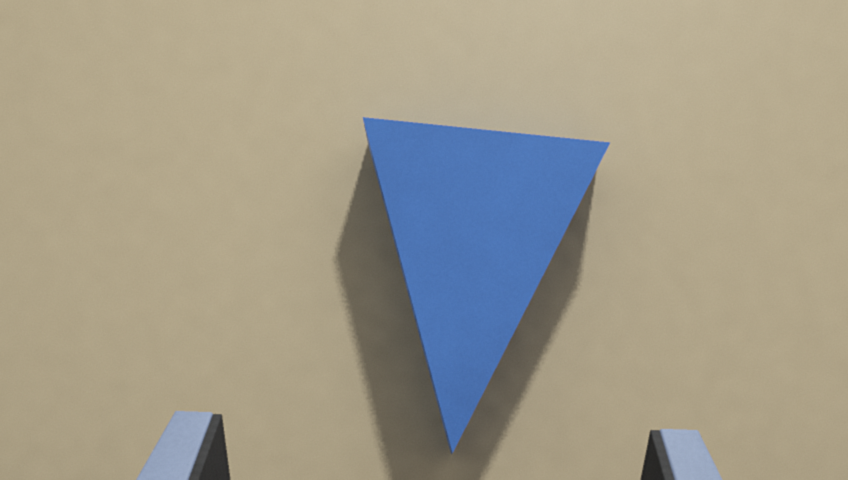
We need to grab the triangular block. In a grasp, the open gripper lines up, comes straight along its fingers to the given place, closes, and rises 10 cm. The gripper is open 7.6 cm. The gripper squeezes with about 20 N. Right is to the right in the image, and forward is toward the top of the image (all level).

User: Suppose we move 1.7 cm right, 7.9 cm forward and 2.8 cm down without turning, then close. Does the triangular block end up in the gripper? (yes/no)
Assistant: no

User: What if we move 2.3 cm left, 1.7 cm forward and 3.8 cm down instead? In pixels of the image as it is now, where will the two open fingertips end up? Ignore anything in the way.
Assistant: (174, 386) and (498, 398)

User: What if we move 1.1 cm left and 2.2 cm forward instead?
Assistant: (176, 343) and (572, 356)
